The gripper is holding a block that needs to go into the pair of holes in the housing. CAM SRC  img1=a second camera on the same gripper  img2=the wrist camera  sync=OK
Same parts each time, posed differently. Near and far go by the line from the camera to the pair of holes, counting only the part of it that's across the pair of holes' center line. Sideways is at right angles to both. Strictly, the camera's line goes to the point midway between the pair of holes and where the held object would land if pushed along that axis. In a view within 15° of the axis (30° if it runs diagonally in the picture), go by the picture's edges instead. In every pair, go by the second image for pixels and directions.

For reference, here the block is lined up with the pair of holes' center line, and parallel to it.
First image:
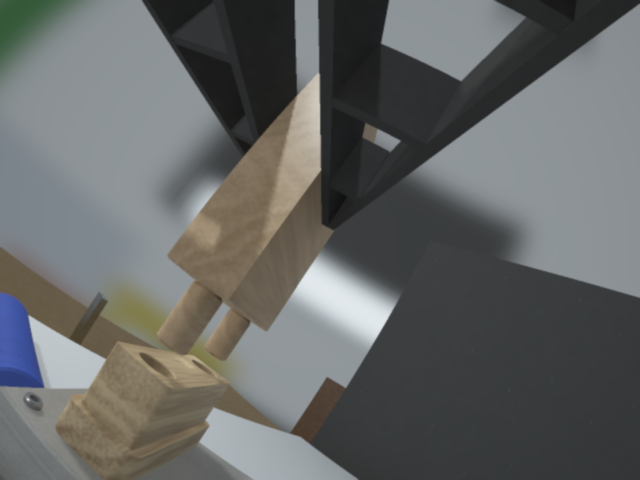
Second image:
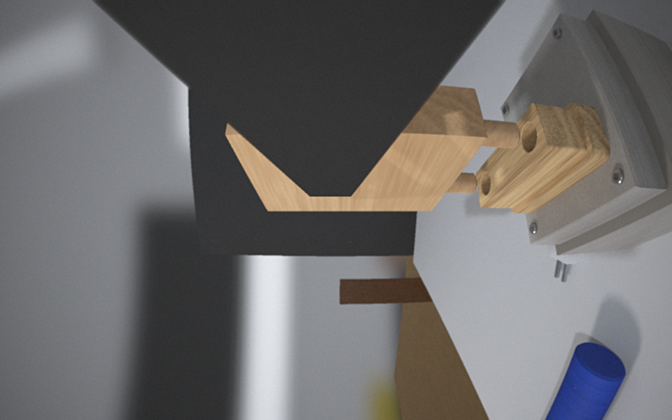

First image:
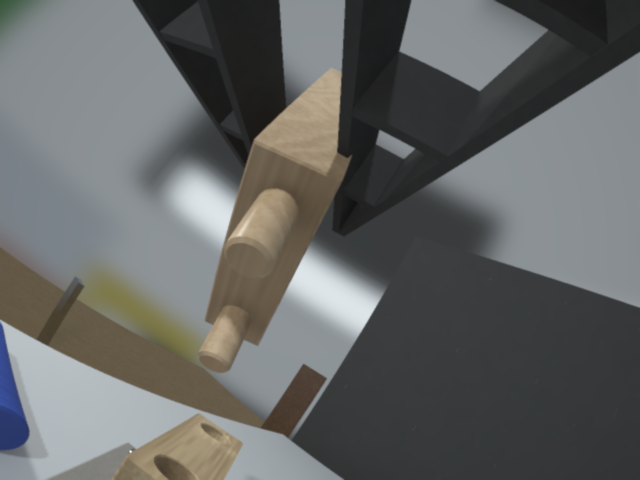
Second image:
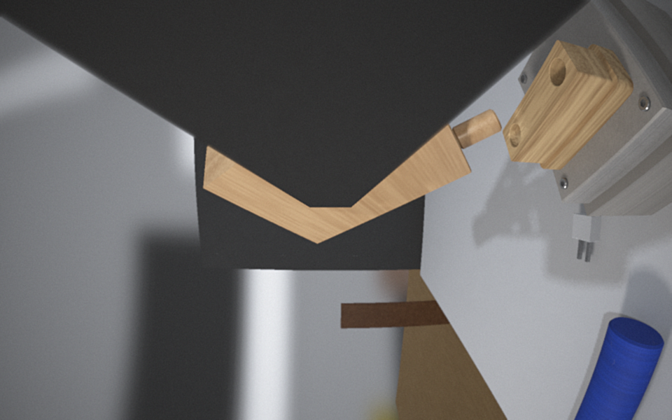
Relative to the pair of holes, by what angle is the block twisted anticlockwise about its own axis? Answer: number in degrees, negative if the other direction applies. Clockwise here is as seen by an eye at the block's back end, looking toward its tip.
4

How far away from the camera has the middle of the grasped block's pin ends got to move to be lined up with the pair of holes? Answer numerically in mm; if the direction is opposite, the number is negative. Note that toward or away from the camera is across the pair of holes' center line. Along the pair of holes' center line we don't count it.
15

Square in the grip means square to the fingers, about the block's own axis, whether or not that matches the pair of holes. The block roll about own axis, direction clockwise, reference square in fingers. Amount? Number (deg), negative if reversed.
-5

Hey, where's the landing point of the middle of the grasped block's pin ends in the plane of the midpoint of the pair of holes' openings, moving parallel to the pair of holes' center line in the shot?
[562, 95]

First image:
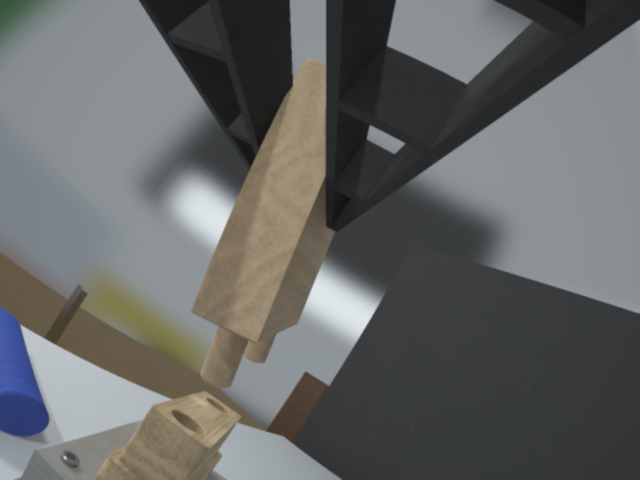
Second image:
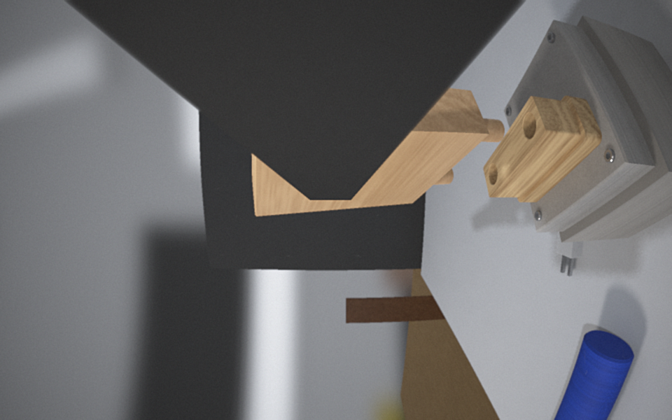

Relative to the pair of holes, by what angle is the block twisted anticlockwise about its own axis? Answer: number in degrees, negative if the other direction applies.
-4

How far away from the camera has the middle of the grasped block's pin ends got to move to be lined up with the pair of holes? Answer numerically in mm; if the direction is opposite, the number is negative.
-2

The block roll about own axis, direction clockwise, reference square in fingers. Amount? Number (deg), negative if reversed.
-1

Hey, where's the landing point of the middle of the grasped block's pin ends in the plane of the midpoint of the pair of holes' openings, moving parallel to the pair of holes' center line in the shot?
[506, 156]

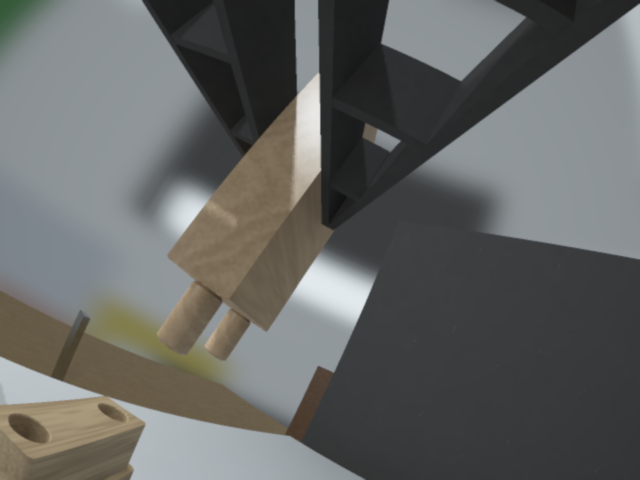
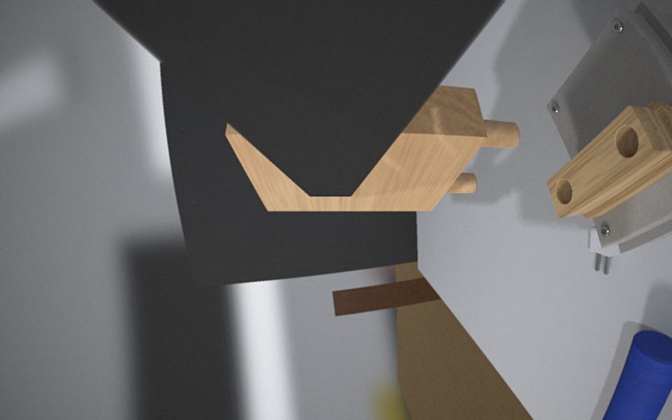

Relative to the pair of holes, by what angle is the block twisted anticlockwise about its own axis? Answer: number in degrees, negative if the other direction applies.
-2

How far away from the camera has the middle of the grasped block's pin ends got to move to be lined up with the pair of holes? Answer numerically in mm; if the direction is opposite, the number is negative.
-20

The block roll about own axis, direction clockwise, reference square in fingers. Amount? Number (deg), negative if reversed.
0

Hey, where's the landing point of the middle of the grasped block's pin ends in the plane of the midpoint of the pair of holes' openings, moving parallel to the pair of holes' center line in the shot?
[550, 157]

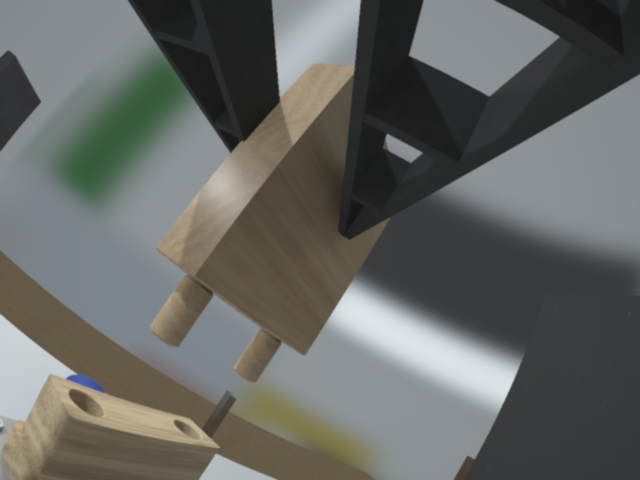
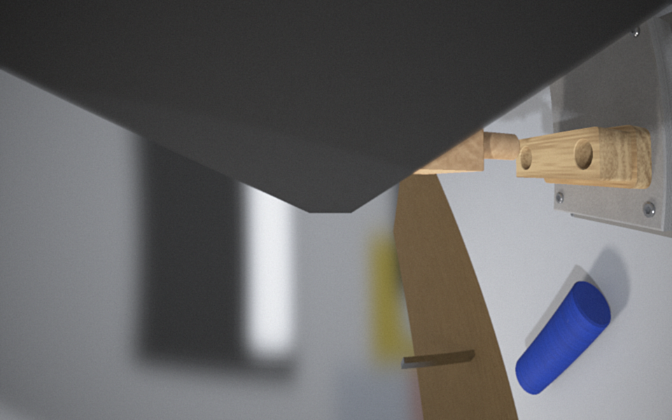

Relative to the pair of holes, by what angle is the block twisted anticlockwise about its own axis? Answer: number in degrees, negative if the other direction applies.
1

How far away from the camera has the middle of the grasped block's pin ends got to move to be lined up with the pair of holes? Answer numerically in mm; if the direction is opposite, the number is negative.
-7

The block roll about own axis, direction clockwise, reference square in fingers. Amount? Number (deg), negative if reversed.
25

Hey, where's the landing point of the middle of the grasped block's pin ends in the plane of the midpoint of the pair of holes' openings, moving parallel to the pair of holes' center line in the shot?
[539, 153]
